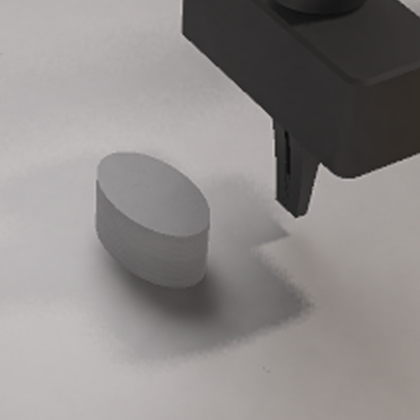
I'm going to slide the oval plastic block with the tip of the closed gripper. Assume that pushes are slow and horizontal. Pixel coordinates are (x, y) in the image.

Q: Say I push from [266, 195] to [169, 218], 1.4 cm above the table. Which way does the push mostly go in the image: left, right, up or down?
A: left

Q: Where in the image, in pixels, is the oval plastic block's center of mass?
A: [151, 218]

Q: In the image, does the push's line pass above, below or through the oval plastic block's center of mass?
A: Through it

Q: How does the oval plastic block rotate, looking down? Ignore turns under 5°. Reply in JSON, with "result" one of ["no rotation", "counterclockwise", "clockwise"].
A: {"result": "no rotation"}
